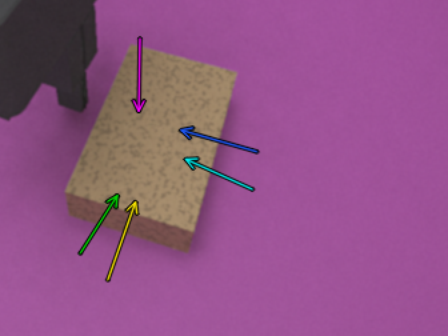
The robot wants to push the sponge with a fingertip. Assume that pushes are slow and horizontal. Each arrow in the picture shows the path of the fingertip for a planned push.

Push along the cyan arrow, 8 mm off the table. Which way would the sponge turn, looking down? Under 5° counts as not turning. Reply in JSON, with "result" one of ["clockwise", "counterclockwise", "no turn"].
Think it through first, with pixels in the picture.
The push goes from (252, 189) to (185, 159).
In the picture, it goes mostly left.
The center of mass is at (157, 140). Projected to the push's height, it's at (156, 146).
The push's line passes through the center of mass.
Pushing left, through the center of mass, slides it with almost no turn.
Answer: {"result": "no turn"}
